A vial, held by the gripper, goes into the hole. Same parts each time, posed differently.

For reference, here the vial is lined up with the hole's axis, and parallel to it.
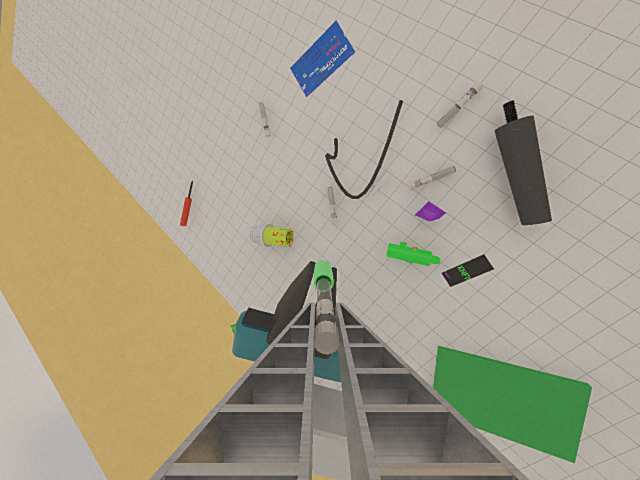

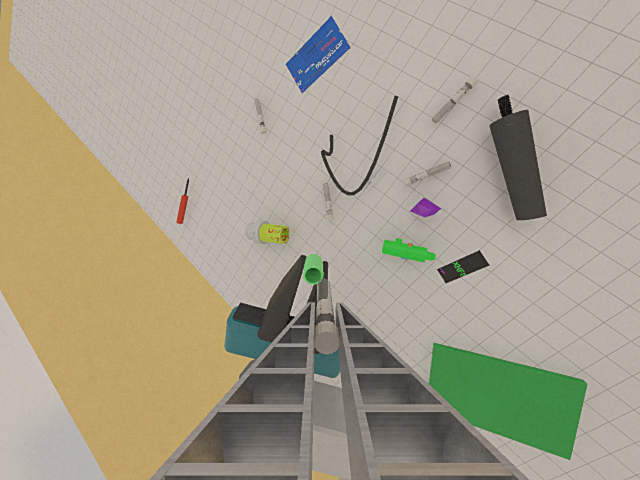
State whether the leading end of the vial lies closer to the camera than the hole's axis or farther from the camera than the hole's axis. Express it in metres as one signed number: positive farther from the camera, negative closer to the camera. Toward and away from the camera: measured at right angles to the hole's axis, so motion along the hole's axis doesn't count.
0.0050

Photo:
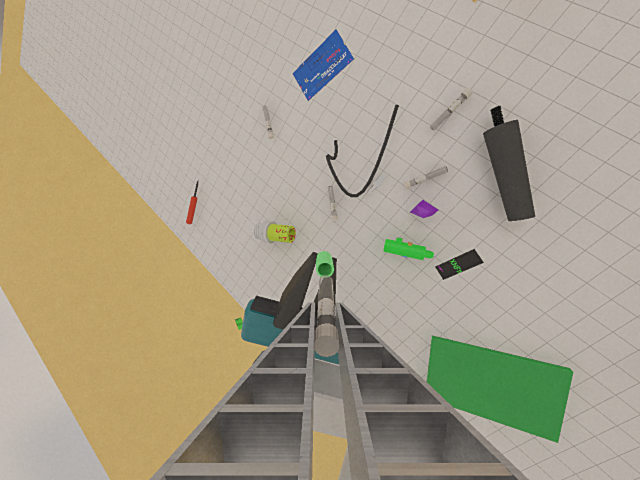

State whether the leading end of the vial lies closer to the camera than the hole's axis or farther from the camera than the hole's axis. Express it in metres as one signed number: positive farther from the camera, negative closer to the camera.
-0.0014

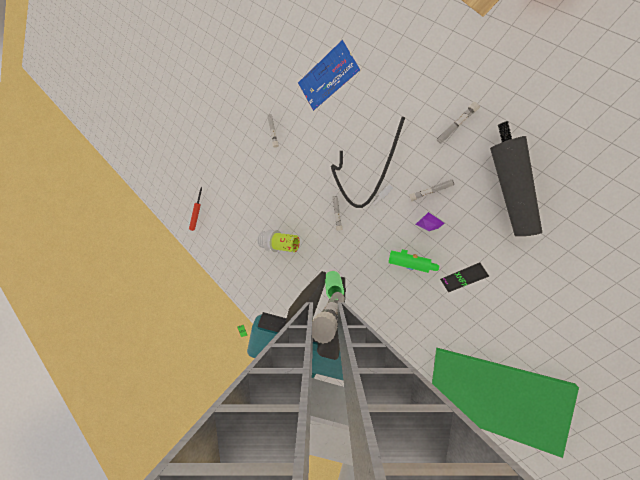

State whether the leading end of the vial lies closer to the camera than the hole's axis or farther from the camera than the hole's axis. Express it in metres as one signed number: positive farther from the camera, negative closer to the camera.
-0.0053
